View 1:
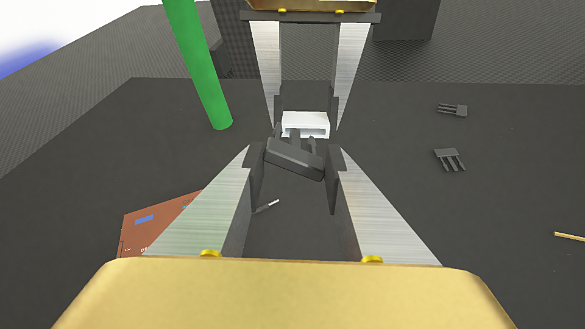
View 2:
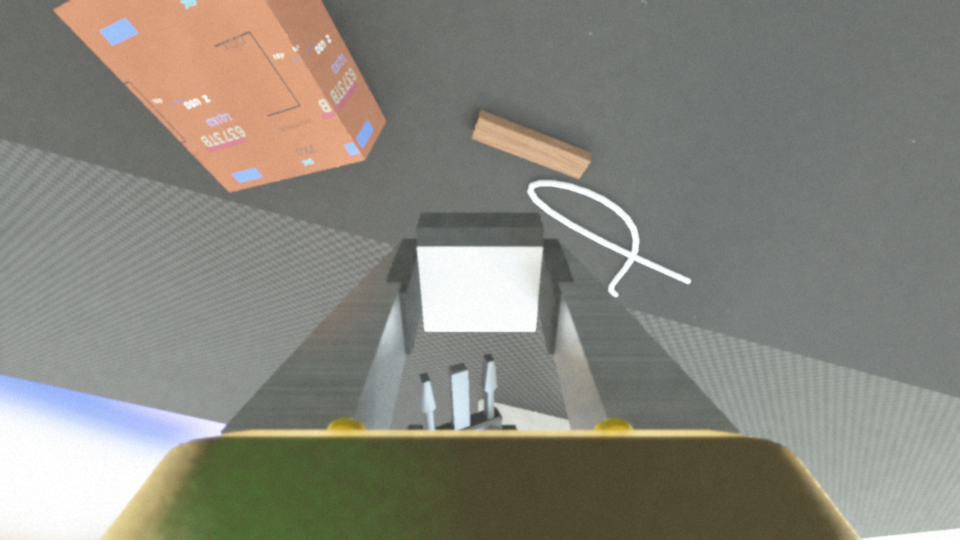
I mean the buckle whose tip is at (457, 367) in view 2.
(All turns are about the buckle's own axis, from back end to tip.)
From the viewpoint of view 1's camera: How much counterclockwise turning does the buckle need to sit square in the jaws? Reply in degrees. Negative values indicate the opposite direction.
23
